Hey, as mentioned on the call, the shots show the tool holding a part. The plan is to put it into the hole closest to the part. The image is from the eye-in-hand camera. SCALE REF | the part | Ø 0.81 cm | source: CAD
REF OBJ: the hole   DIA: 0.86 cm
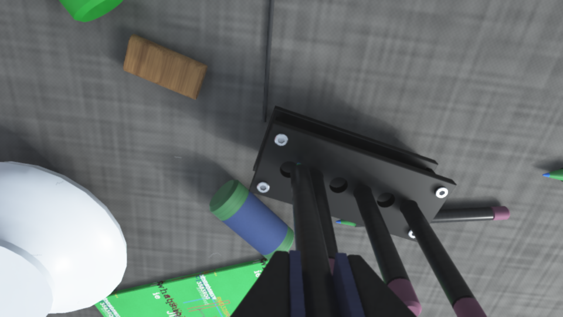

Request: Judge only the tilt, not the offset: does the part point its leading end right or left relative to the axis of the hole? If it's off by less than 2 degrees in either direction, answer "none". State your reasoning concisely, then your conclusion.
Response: Leading end at (298, 163)
50 mm back along its center line: (306, 221)
If it were straight, that would be at (304, 237)
The difference has a component of 3.1 px right
At about 3.26 px/mm, that's 3.1 / 3.26 = 1.0 mm
Its tail end leans asin(1.0 / 50) = 1° that way, so its leading end points left
=> none
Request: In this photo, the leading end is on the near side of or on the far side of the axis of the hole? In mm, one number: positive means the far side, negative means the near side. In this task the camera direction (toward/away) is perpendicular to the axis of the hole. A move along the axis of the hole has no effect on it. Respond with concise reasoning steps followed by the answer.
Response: Leading end at (298, 163), hole at (289, 169)
Gap along the axis ≈ 1.6 mm
Pushed straight in, it lands at (298, 161)
Its miss has a component of 7.4 px to the near side
Scale that way ≈ 1.95 px/mm
Offset = 7.4 / 1.95 = 3.8 mm
=> -3.8
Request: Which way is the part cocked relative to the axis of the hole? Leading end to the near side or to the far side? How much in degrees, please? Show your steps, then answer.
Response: Leading end at (298, 163)
50 mm back along its center line: (306, 221)
If it were straight, that would be at (304, 237)
The difference has a component of 15.3 px to the near side
At about 2.6 px/mm, that's 15.3 / 2.6 = 5.9 mm
Its tail end leans asin(5.9 / 50) = 7° that way, so its leading end points to the far side
=> 7 degrees to the far side
